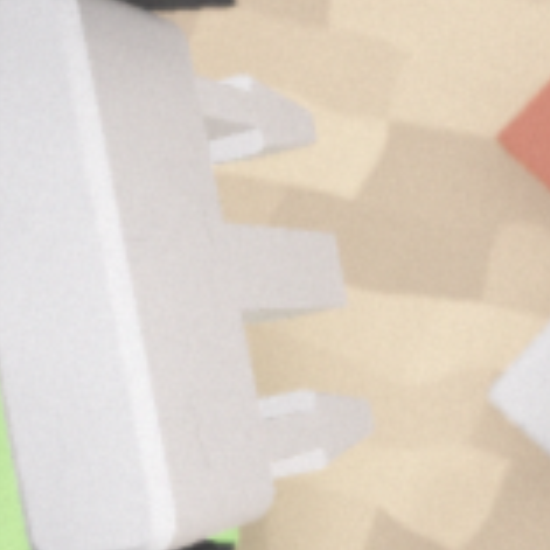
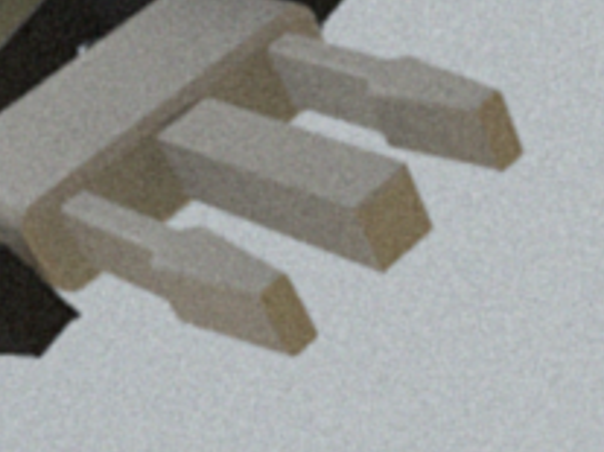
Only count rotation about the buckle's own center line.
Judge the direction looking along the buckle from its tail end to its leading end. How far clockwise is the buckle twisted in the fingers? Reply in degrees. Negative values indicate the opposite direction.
-12

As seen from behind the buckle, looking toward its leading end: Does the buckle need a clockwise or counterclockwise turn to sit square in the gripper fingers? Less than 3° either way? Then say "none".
Clockwise

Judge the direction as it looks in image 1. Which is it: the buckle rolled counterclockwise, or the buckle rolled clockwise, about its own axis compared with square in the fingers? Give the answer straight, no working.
Counterclockwise

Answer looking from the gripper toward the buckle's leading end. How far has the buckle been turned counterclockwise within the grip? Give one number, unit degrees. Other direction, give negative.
12
